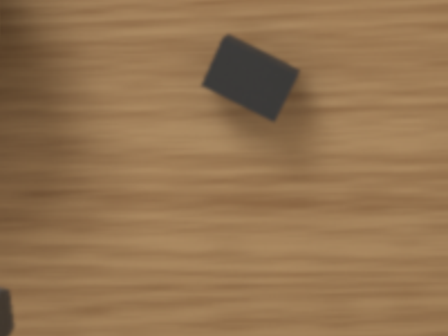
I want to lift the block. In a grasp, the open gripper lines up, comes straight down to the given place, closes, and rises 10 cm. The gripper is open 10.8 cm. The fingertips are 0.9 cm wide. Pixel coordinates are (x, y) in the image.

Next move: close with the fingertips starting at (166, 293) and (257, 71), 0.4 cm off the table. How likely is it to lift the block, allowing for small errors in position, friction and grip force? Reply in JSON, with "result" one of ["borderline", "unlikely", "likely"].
{"result": "unlikely"}
